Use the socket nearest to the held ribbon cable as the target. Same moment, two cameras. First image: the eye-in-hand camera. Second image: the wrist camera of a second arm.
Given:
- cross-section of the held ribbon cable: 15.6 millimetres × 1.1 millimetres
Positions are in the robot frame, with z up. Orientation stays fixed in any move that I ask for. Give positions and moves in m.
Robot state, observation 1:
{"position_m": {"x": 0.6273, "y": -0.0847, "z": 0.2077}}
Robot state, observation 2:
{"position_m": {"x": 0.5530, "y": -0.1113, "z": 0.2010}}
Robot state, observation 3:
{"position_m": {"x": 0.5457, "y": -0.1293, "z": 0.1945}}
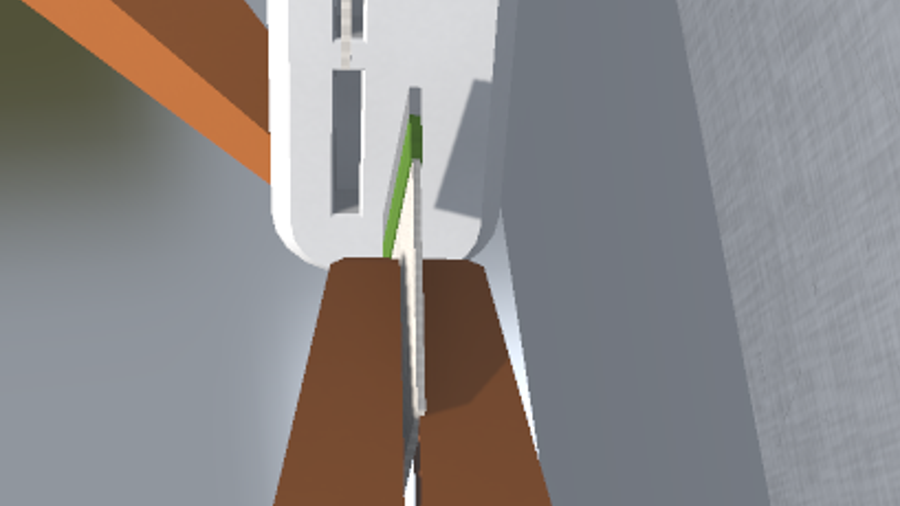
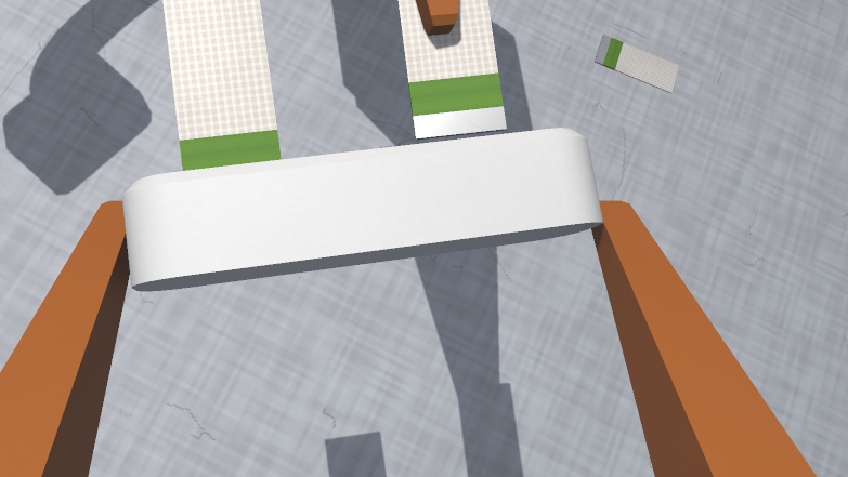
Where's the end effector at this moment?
{"x": 0.5457, "y": -0.1293, "z": 0.1945}

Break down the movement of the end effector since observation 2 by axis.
{"x": -0.0073, "y": -0.0180, "z": -0.0065}
